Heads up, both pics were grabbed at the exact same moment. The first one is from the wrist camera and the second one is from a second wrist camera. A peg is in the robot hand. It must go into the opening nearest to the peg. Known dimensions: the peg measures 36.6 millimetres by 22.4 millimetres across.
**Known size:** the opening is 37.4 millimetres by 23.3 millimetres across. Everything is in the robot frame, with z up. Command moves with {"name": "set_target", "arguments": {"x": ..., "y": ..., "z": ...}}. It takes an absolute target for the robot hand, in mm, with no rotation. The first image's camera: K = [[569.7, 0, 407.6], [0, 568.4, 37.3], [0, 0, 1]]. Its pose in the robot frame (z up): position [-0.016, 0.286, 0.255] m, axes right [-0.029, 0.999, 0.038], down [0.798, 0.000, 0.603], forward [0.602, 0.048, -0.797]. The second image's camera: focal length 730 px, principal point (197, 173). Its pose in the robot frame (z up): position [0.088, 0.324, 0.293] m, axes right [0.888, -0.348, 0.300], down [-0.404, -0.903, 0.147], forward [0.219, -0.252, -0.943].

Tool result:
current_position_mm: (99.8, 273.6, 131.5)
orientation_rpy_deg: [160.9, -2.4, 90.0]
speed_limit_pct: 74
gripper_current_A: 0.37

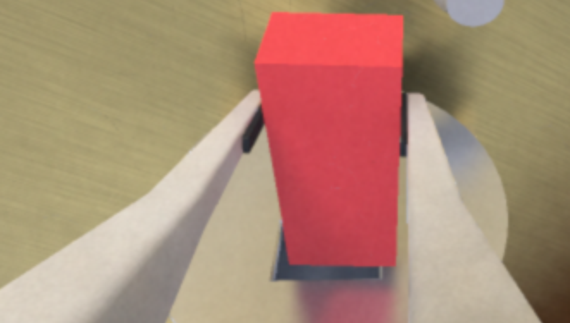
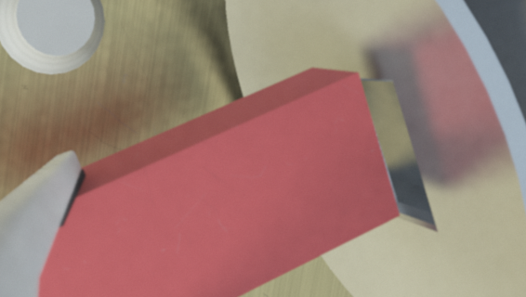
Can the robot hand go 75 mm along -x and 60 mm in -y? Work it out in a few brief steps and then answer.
Now at (99.8, 273.6, 131.5)
Move by (-75.0, -60.0, 0.0)
x: 99.8 - 75.0 = 24.8
y: 273.6 - 60.0 = 213.6
z: 131.5 + 0.0 = 131.5
Answer: {"name": "set_target", "arguments": {"x": 24.8, "y": 213.6, "z": 131.5}}
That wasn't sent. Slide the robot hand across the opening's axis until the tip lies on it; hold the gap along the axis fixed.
{"name": "set_target", "arguments": {"x": 99.8, "y": 267.0, "z": 131.2}}
